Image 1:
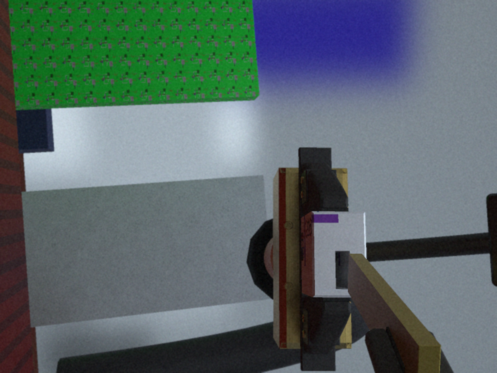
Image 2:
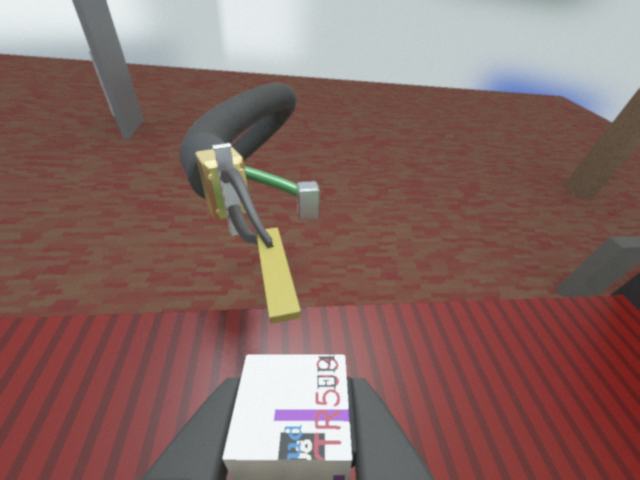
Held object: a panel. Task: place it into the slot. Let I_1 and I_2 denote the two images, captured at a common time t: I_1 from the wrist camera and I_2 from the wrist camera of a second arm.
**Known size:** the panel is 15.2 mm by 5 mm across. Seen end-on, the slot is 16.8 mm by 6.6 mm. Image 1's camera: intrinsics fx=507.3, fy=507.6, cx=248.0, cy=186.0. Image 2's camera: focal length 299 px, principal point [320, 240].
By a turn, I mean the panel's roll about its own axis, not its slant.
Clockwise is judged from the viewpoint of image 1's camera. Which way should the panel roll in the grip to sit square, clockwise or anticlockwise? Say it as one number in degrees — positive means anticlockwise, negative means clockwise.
0

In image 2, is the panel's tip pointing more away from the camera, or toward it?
Toward
